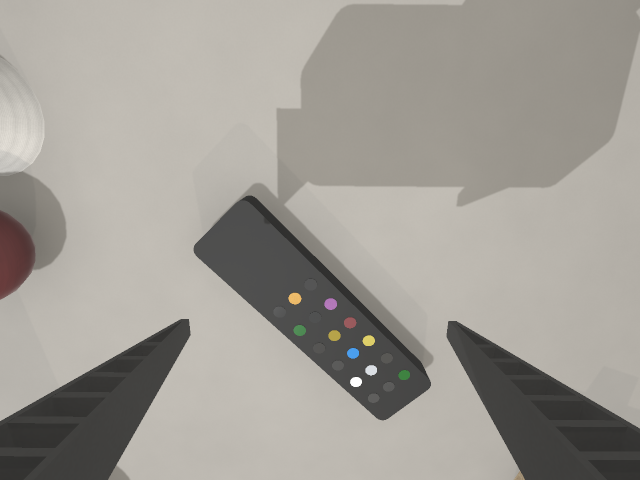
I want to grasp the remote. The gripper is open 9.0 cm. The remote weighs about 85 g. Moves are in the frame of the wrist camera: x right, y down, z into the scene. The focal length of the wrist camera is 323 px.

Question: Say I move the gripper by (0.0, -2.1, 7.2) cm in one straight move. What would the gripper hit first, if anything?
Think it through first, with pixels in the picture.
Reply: Path of the gripper's tip: (318, 327) to (319, 257)
Height above the table: 7.8 cm to 0.3 cm
After 6.2 cm, a finger hits the remote at (229, 259).
Answer: The remote

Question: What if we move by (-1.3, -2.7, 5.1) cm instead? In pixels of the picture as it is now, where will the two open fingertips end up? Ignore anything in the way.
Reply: (205, 246) and (382, 248)

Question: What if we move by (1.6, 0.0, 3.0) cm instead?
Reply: (254, 307) and (456, 309)

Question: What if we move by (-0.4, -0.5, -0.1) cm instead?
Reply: (177, 314) and (437, 315)

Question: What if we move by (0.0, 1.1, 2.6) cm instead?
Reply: (214, 335) and (423, 336)

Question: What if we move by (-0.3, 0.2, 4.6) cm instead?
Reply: (222, 305) and (405, 306)

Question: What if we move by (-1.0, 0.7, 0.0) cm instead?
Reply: (160, 346) and (418, 347)

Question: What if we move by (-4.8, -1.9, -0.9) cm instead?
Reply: (26, 274) and (307, 276)
